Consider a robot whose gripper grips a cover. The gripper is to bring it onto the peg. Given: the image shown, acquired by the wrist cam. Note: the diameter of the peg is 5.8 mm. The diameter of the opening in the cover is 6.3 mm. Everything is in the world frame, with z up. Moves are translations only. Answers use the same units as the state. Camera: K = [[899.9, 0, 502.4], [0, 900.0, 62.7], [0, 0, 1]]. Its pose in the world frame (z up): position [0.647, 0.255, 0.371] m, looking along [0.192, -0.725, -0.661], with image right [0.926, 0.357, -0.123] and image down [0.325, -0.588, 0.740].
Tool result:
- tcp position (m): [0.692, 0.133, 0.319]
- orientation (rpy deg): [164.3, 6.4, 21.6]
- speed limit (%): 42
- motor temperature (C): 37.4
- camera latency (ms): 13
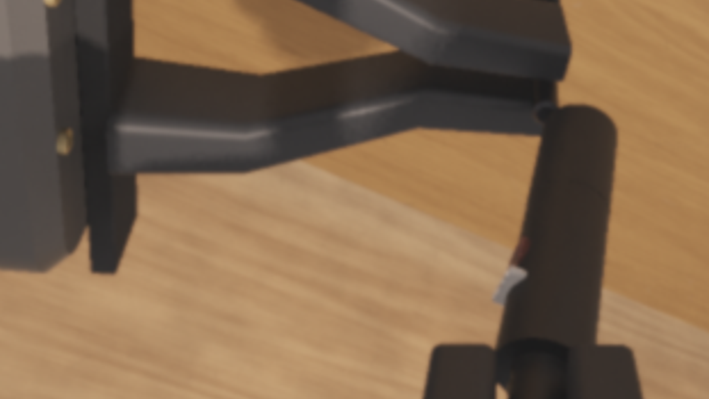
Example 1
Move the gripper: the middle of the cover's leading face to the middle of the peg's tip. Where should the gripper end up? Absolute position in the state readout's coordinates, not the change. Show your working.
Now at [0.692, 0.133, 0.319]
Move by [-0.008, 0.000, -0.002]
x: 0.692 - 0.008 = 0.684
y: 0.133 + 0.000 = 0.133
z: 0.319 - 0.002 = 0.317
Final answer: [0.684, 0.133, 0.317]
